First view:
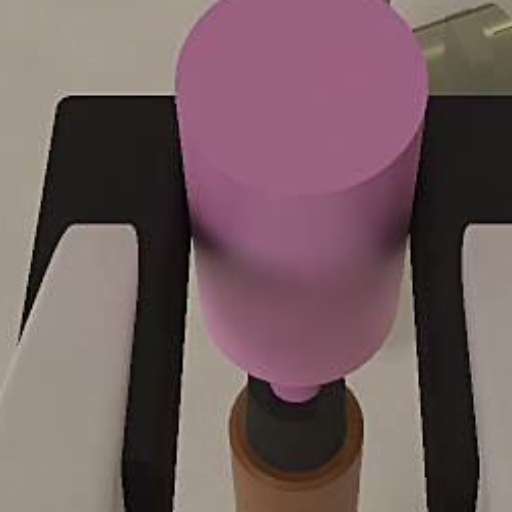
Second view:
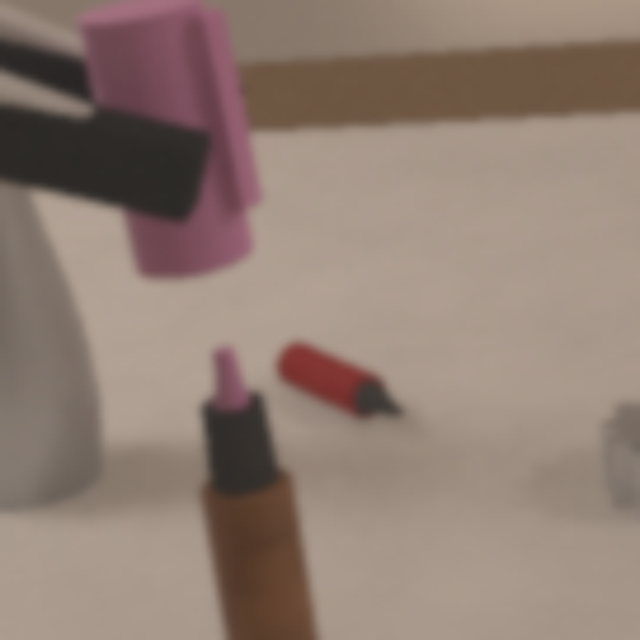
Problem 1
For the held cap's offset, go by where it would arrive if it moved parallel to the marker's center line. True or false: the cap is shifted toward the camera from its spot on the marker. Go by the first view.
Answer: True

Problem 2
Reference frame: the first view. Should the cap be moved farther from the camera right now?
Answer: Yes

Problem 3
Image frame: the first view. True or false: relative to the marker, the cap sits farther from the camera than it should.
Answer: False

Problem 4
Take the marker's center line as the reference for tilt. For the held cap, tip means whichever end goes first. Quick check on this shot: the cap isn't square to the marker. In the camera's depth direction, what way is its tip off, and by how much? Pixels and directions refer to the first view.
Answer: Away from the camera, 3°

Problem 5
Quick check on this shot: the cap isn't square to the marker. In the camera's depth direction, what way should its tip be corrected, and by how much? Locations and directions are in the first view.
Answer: Toward the camera, 3°

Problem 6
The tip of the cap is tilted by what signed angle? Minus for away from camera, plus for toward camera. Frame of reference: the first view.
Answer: -3°
